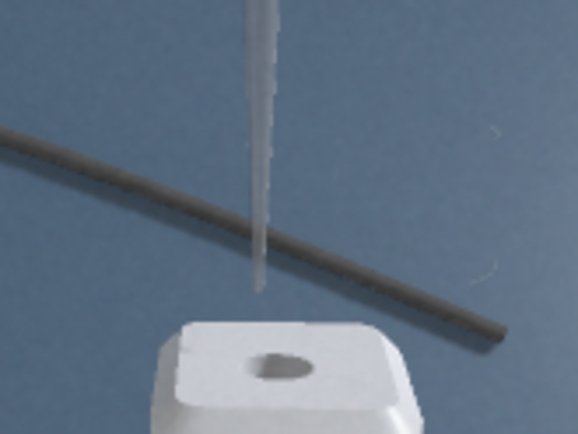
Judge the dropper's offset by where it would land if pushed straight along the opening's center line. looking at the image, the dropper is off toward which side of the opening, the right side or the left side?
the left side
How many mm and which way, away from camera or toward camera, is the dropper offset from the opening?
5.0 mm away from the camera.
